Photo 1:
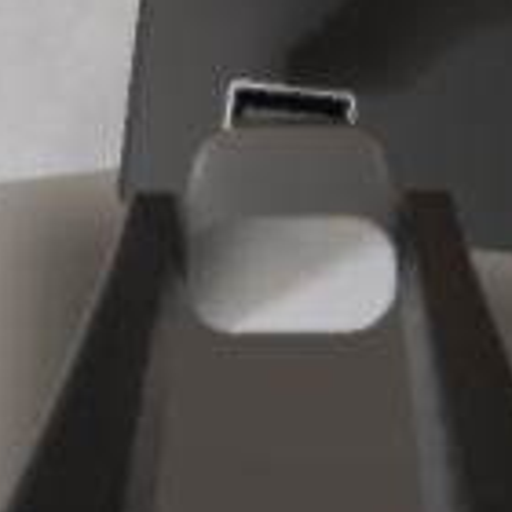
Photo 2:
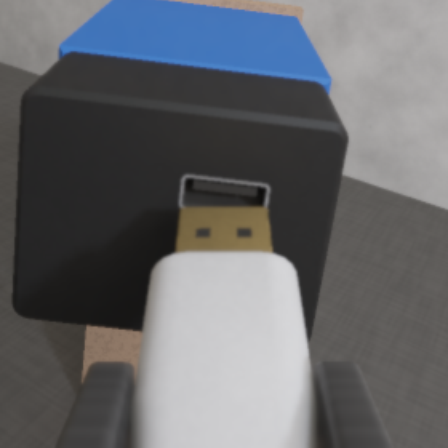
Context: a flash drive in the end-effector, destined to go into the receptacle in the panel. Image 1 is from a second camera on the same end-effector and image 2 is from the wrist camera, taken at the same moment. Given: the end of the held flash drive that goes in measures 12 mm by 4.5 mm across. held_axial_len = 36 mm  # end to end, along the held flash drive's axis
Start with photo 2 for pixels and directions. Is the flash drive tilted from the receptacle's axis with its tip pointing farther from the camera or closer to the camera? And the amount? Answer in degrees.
Closer, 8°
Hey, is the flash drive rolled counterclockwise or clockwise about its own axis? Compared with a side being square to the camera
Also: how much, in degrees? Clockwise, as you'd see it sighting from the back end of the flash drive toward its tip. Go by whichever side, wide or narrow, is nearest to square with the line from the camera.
0°
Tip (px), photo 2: (223, 219)
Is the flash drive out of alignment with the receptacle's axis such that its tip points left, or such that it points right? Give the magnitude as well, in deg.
Left, 1°
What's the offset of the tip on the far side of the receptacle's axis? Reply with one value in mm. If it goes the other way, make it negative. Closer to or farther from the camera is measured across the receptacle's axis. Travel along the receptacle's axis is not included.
0
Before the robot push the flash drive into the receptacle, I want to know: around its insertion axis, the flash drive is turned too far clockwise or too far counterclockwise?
Too far counterclockwise
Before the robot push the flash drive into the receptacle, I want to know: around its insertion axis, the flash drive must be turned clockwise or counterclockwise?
Clockwise
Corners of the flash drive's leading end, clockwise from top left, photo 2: (179, 206), (267, 206), (266, 233), (180, 233)
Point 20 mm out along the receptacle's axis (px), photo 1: (292, 199)
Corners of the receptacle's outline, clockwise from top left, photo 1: (234, 84), (351, 97), (345, 142), (228, 129)
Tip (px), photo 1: (290, 140)
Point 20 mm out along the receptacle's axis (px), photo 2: (222, 275)
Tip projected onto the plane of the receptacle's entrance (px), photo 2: (224, 196)
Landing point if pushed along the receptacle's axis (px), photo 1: (290, 113)
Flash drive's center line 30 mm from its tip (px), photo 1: (290, 246)
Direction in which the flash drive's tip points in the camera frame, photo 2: [0.00, -0.39, 0.92]
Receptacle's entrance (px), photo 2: (224, 196)
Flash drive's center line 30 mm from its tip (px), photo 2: (224, 418)
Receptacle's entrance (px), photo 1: (290, 113)
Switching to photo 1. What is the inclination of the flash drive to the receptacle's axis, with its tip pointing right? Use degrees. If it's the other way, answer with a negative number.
0
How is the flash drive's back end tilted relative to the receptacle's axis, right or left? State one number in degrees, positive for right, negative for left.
0
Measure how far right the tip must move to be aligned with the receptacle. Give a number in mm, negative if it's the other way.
0
